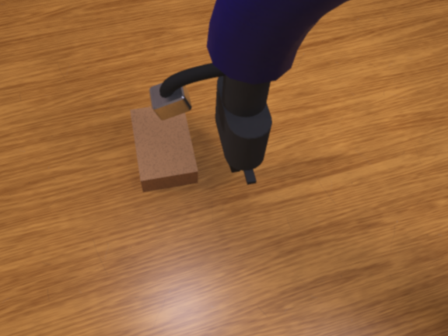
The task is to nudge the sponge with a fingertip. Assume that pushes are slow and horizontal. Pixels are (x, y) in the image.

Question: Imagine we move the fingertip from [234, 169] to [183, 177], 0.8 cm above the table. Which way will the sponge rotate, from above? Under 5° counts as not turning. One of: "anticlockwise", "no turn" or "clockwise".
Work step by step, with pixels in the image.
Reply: In the image, it goes mostly left.
The center of mass is at [163, 145].
The push's line passes below the center of mass.
Pushing left, below the center of mass, turns it clockwise.
Answer: clockwise
